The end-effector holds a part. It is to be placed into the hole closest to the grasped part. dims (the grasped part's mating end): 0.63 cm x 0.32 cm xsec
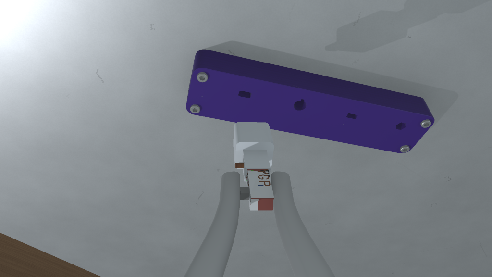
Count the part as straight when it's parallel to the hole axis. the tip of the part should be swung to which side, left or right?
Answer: right
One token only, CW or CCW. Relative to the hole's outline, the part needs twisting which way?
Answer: CW
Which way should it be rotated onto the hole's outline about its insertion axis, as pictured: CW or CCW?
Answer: CW
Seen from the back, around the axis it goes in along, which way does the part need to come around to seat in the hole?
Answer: Clockwise
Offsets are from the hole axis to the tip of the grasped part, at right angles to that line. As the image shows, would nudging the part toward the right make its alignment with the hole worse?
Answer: Yes
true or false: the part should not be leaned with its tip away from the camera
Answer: true
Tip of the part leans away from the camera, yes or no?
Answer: Yes
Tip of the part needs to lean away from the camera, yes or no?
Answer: No
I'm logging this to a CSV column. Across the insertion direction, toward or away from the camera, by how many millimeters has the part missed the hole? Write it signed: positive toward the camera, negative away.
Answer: 4.1
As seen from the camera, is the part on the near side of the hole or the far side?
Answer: near
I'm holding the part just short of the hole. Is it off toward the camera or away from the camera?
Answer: It's off toward the camera.
